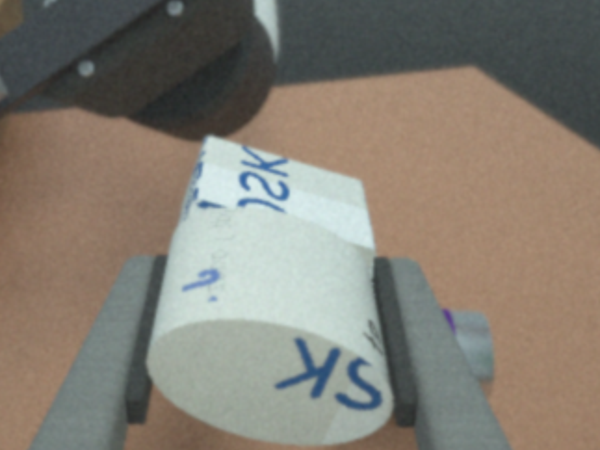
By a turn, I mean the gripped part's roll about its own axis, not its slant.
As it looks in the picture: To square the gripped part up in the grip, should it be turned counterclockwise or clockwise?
Counterclockwise
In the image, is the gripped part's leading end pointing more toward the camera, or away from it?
Away
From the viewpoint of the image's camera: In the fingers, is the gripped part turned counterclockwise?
No
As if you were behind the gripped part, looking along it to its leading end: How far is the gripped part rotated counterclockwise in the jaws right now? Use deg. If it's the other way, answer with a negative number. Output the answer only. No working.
-18
